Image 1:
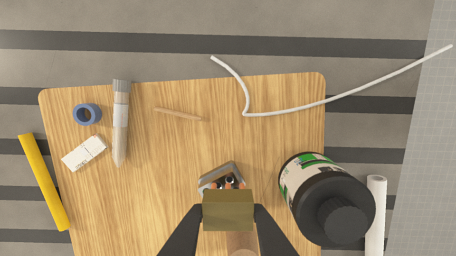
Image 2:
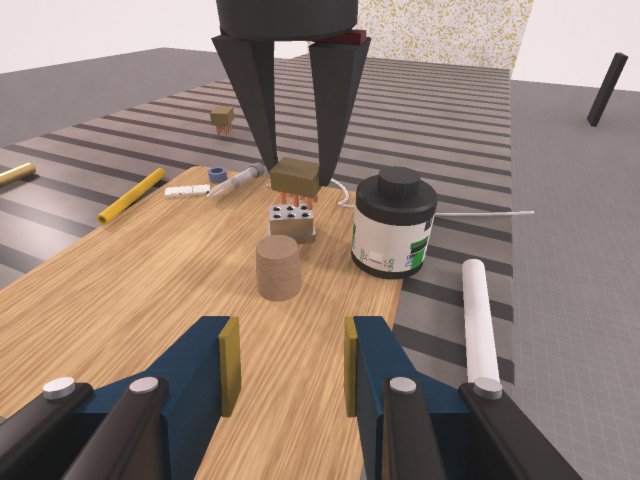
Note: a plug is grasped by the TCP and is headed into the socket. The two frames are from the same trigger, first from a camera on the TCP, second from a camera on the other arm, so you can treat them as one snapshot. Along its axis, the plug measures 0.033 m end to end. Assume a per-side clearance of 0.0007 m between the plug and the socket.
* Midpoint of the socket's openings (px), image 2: (290, 211)
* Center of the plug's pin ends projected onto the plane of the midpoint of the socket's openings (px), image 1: (228, 186)
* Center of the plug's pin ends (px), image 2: (299, 201)
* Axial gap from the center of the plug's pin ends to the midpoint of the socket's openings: 9 mm
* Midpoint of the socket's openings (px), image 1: (221, 191)
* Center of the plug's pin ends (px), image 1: (227, 191)
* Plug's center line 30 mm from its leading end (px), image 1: (227, 214)
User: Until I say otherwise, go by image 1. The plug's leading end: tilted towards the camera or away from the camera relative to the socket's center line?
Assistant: Towards
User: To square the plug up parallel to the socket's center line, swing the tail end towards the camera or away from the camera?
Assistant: Towards
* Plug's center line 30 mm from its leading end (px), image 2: (297, 170)
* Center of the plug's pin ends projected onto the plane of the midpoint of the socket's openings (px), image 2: (299, 210)
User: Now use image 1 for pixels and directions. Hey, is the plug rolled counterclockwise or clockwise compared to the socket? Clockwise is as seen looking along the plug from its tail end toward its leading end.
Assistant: Clockwise
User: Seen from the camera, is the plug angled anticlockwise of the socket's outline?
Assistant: No
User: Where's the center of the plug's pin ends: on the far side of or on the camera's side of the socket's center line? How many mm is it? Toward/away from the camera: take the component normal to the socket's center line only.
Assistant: Camera's side, 5 mm
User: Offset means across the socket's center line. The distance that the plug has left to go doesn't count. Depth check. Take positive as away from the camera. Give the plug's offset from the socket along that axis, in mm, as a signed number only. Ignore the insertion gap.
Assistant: -5
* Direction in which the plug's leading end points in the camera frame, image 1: [0.00, -0.29, 0.96]
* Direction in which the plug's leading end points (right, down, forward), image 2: [0.01, 0.76, 0.65]
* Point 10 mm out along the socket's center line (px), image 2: (290, 201)
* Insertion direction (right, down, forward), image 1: [0.00, -0.20, 0.98]
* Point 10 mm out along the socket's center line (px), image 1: (220, 196)
